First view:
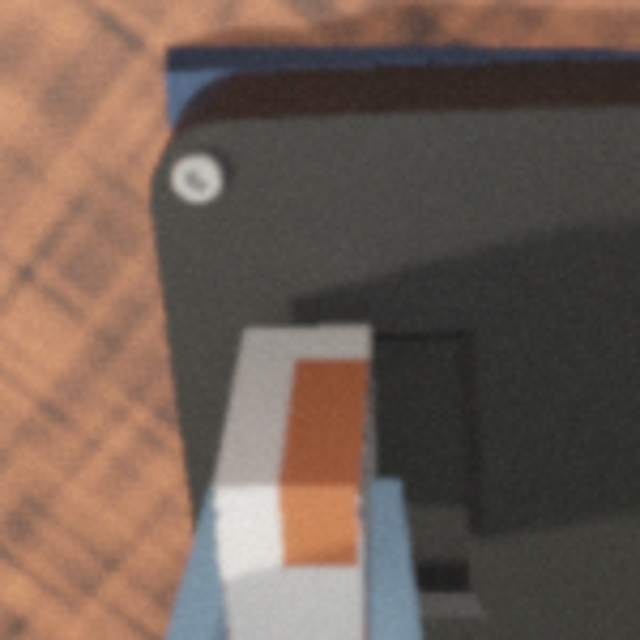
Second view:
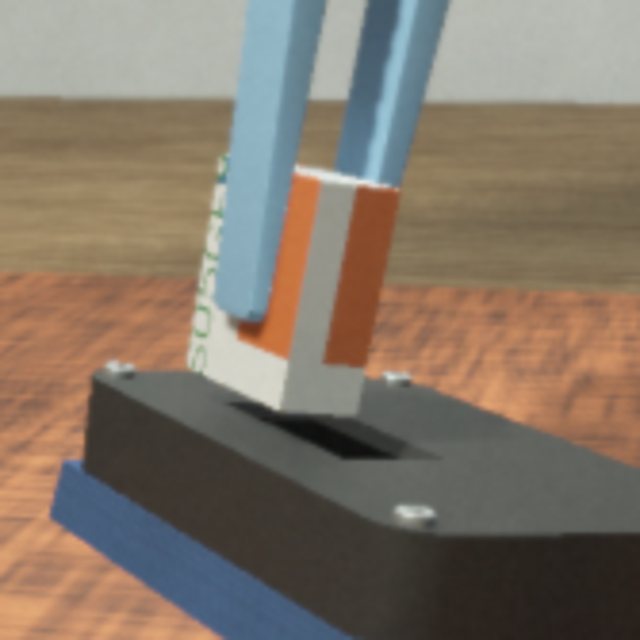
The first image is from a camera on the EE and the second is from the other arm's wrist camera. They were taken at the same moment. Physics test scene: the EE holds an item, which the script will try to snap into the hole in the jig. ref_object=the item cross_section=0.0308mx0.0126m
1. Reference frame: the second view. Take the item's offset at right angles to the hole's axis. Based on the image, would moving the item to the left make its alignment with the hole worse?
Yes

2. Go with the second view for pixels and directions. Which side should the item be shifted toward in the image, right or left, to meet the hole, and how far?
Right, 10.0 mm

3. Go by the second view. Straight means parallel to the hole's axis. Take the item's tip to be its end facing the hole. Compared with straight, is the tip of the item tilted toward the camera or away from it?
The tip is tilted 2° toward the camera.

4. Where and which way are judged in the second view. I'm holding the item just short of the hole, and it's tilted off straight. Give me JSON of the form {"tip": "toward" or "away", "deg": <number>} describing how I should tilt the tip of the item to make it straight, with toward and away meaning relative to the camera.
{"tip": "away", "deg": 2}

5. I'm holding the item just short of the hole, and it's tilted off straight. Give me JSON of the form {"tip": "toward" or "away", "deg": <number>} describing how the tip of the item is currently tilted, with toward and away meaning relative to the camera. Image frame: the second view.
{"tip": "toward", "deg": 2}

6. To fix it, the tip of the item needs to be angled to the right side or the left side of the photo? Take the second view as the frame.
It needs to be angled to the right side.

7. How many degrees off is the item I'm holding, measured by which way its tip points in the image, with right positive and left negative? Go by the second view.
-2°
